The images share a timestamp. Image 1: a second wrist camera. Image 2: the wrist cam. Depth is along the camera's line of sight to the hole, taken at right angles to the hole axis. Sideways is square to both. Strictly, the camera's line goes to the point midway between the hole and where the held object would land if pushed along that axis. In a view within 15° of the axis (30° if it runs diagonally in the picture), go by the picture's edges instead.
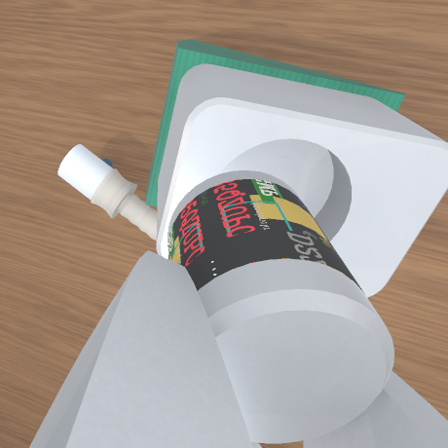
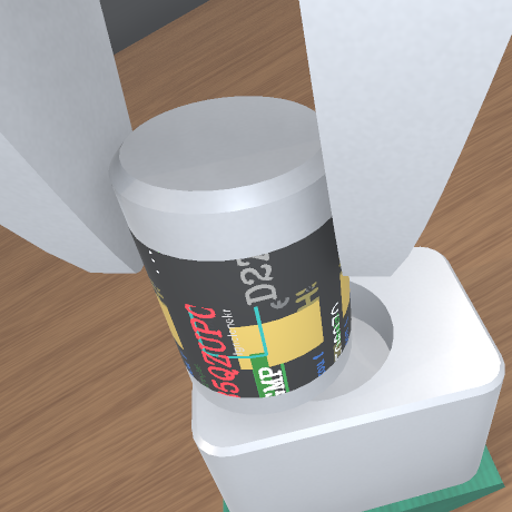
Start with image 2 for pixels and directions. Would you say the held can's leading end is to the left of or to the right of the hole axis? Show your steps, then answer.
Leading end at [272, 348], hole at [315, 331]
Gap along the axis ≈ 4.8 mm
Pushed straight in, it lands at [275, 362]
Its miss has a component of 44.5 px to the left
Scale that way ≈ 4.63 px/mm
Offset = 44.5 / 4.63 = 9.6 mm
Answer: Left

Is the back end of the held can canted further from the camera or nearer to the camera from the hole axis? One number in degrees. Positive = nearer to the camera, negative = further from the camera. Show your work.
Leading end at [272, 348]
30 mm back along its center line: [247, 234]
If it were straight, that would be at [246, 236]
The difference has a component of 2.5 px further from the camera
At about 3.68 px/mm, that's 2.5 / 3.68 = 0.7 mm
Its back end leans asin(0.7 / 30) = 1° that way, so its leading end points nearer to the camera
Answer: -1

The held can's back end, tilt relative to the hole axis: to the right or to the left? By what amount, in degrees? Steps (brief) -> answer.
Leading end at [272, 348]
30 mm back along its center line: [247, 234]
If it were straight, that would be at [246, 236]
The difference has a component of 1.6 px to the right
At about 6.11 px/mm, that's 1.6 / 6.11 = 0.3 mm
Its back end leans asin(0.3 / 30) = 1° that way, so its leading end points to the left
Answer: 1° right

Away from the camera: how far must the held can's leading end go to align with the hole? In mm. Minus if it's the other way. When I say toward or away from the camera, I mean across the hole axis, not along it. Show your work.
Image 2: leading end at [272, 348], hole at [315, 331]
Image 1: leading end at [234, 231], hole at [276, 209]
Let g be the gap along the axis, d the offset away from image 2's camera, and s the offset to the right in image 2
s ≈ -9.6 mm
In image 2 it looks -1.9 mm out along the axis: 0.64 g + 0.77 d + 0.05 s = -1.9
In image 1 it looks 0.7 mm out along the axis: 0.51 g - 0.64 d + 0.57 s = 0.7
Solving: g = 4.8 mm, d = -5.8 mm
Answer: 5.8
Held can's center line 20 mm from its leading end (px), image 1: [249, 278]
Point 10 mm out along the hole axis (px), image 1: [286, 228]
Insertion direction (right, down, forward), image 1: [0.05, -0.56, 0.83]
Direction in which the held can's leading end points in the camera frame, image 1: [0.04, -0.54, 0.84]
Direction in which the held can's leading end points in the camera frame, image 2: [0.02, 0.77, 0.63]
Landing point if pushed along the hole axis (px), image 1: [232, 222]
